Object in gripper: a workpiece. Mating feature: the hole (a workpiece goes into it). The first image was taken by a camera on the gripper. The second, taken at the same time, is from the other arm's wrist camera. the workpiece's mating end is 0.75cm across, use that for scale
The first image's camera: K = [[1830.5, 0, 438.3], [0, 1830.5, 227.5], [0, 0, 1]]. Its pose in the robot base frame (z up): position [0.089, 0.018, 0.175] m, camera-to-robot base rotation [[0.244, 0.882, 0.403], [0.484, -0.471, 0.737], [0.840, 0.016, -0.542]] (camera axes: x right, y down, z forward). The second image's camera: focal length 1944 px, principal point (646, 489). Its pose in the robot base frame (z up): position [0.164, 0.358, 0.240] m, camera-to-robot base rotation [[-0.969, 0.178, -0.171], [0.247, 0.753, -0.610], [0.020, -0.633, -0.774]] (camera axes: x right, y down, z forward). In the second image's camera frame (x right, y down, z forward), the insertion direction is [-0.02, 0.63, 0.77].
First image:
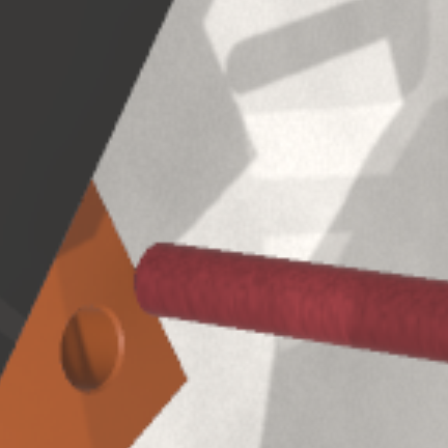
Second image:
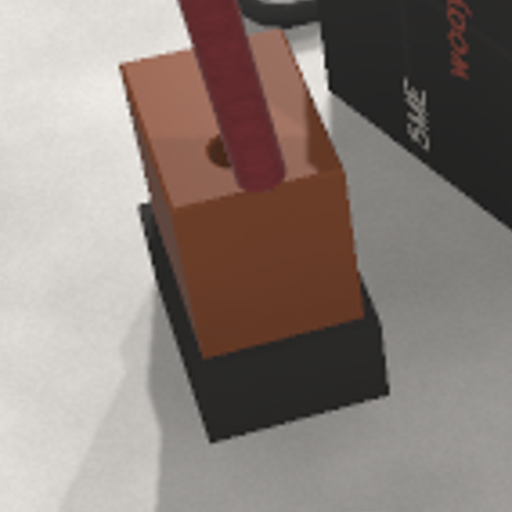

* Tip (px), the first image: (154, 278)
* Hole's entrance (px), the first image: (93, 348)
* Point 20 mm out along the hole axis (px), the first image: (251, 359)
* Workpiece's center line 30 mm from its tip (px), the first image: (404, 315)
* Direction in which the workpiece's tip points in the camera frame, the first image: [-0.86, -0.10, 0.50]
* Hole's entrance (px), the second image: (236, 149)
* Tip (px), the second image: (261, 177)
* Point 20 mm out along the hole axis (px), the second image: (215, 38)
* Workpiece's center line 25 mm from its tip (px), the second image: (219, 39)
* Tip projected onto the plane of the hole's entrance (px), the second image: (263, 187)
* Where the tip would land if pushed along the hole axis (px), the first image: (140, 277)
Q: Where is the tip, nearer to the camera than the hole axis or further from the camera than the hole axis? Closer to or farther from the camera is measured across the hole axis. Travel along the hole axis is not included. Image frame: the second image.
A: Nearer
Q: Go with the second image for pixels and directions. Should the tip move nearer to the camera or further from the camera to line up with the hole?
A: Further
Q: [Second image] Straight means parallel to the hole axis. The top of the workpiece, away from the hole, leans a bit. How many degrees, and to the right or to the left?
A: 6° to the left
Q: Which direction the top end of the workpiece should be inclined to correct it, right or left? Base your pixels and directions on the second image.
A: It should be inclined to the right.
